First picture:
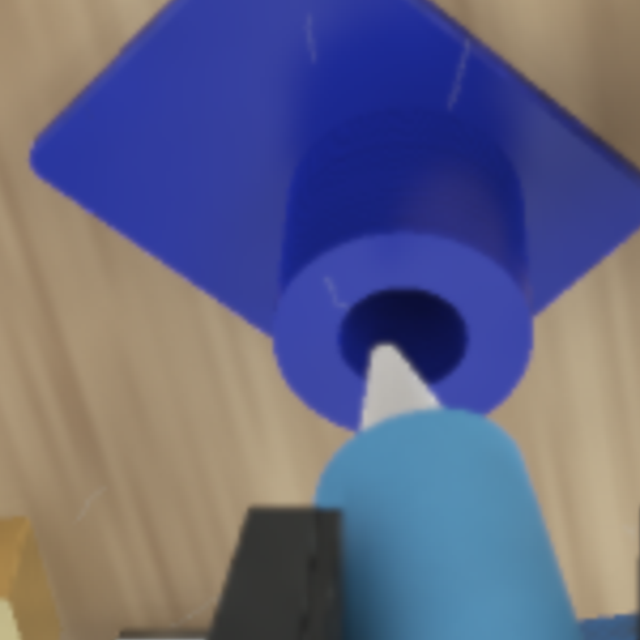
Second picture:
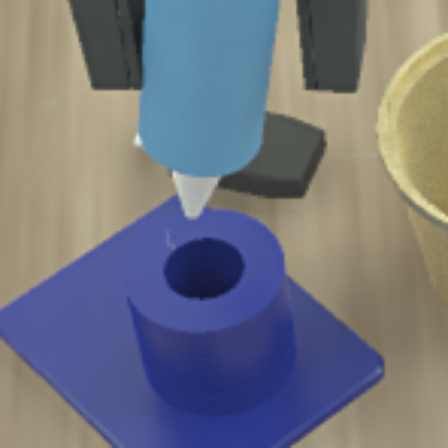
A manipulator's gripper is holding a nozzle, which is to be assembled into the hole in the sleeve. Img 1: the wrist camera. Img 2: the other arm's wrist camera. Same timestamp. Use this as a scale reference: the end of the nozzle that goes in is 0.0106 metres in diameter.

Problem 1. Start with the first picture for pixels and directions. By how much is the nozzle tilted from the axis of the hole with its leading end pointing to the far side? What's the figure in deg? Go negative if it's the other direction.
+1

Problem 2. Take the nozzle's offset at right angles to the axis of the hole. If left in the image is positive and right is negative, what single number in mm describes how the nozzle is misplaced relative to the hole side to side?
+1.6 mm

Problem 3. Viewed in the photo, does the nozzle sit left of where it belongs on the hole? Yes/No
Yes

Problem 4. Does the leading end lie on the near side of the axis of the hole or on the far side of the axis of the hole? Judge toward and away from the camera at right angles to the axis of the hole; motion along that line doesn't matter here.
Near side

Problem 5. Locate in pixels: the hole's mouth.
(403, 339)

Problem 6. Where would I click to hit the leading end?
(384, 355)

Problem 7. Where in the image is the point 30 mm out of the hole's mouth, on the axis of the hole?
(398, 592)

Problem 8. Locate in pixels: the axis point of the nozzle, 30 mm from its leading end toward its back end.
(454, 618)

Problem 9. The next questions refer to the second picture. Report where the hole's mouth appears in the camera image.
(204, 268)

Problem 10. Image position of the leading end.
(192, 212)

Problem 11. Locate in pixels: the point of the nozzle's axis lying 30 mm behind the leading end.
(207, 62)

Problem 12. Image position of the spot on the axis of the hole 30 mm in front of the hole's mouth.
(177, 121)

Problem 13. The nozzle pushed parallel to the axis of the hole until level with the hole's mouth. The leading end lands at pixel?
(198, 246)

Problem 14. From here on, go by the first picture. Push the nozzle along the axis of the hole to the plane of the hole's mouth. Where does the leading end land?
(386, 302)

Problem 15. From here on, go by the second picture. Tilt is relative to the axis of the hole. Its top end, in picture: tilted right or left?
right

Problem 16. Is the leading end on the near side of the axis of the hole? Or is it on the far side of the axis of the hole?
Far side
